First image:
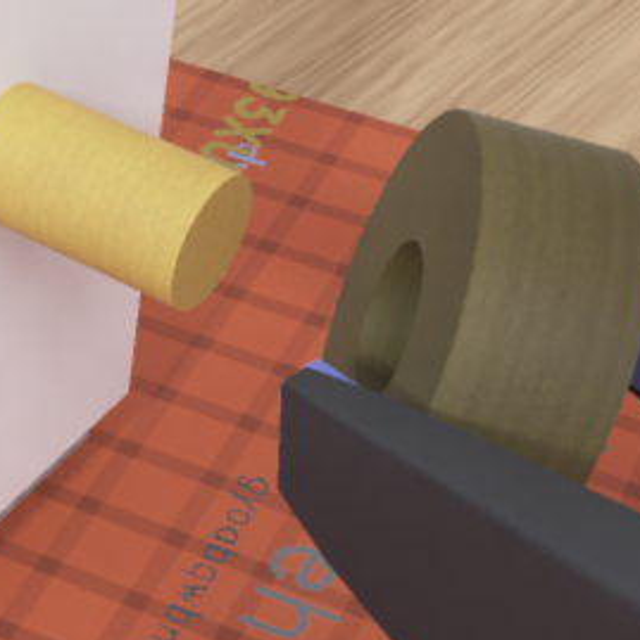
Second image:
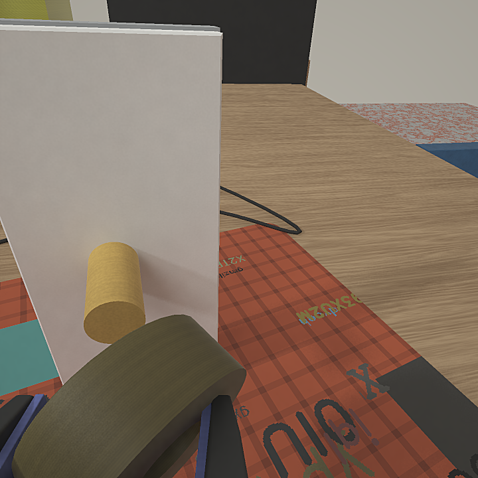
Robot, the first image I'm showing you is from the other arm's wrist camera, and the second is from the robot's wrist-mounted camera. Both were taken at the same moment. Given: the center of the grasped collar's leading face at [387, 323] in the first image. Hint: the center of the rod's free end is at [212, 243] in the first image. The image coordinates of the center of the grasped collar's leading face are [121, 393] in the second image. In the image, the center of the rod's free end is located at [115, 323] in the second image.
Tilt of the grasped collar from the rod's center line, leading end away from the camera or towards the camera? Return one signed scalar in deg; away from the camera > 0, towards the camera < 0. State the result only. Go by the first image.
-32
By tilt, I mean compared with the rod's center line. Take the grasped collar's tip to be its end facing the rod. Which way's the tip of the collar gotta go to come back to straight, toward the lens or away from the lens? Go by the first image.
Away
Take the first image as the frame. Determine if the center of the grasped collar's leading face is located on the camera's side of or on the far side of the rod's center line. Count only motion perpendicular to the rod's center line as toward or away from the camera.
Far side
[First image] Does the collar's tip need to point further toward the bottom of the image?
No
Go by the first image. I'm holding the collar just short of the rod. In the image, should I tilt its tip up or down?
Up
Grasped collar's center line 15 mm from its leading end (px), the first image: [508, 354]
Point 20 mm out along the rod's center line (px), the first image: [356, 309]
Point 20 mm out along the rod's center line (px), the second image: [116, 379]
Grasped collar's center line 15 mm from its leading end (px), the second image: [158, 440]
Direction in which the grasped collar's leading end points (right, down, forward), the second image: [-0.72, -0.56, 0.40]
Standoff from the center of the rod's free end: 23.8 mm
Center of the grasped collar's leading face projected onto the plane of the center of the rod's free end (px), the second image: [118, 324]
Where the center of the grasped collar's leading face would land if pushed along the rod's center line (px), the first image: [215, 245]
